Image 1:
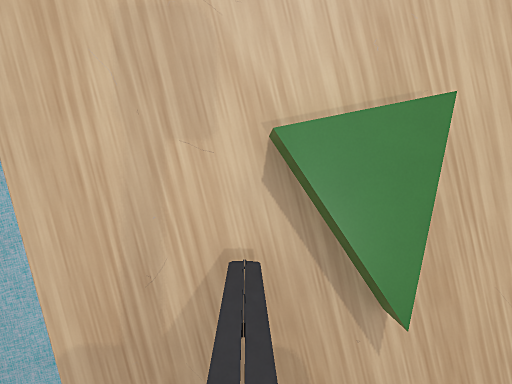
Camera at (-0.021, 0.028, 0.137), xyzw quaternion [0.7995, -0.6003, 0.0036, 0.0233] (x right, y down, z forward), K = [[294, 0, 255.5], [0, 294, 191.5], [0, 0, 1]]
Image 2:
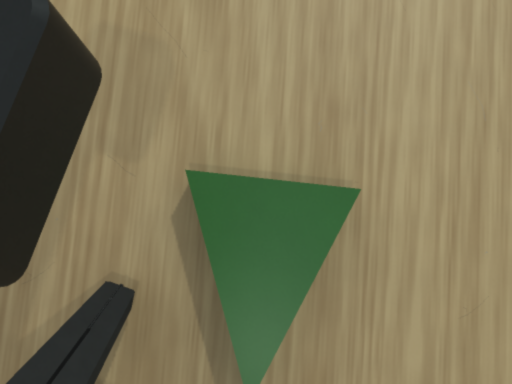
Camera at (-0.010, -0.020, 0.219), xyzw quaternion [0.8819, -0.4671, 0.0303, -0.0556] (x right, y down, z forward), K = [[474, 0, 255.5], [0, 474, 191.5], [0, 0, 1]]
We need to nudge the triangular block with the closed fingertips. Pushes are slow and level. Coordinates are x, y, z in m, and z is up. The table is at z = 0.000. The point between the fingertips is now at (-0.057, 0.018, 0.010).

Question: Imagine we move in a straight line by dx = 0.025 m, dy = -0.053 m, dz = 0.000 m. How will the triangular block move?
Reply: It slides, and turns counterclockwise by about 25° (seen from above).

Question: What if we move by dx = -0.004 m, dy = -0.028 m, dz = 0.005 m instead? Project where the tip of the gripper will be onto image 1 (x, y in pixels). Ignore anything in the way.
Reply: (306, 297)
